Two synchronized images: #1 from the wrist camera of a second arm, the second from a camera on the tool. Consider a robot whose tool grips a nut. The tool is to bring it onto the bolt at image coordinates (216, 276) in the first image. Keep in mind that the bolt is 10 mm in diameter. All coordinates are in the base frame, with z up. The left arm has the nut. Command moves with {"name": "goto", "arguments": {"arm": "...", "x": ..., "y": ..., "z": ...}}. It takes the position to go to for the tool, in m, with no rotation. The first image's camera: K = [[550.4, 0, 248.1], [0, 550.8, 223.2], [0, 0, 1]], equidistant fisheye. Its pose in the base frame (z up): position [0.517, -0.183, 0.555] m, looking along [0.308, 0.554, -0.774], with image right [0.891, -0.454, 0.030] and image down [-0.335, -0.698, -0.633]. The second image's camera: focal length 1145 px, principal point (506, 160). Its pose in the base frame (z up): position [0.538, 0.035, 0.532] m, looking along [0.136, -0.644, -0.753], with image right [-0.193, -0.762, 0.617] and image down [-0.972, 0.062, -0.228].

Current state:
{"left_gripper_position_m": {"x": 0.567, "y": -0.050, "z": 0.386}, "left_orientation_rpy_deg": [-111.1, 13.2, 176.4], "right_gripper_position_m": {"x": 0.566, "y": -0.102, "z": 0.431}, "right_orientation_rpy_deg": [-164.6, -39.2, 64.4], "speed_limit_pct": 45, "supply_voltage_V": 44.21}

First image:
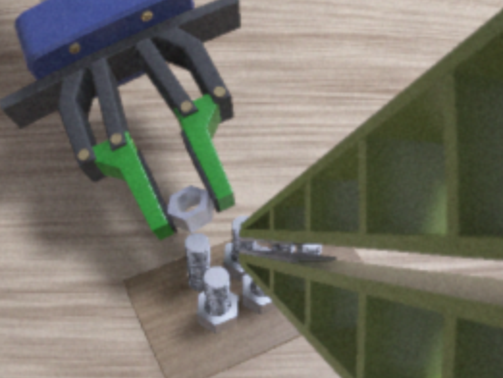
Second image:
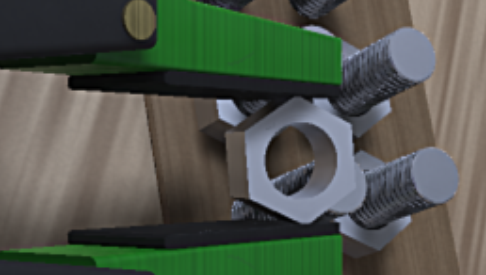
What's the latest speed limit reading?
45%
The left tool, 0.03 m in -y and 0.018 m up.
{"name": "goto", "arguments": {"arm": "left", "x": 0.567, "y": -0.080, "z": 0.404}}
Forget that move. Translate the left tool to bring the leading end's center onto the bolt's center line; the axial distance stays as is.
{"name": "goto", "arguments": {"arm": "left", "x": 0.563, "y": -0.079, "z": 0.386}}
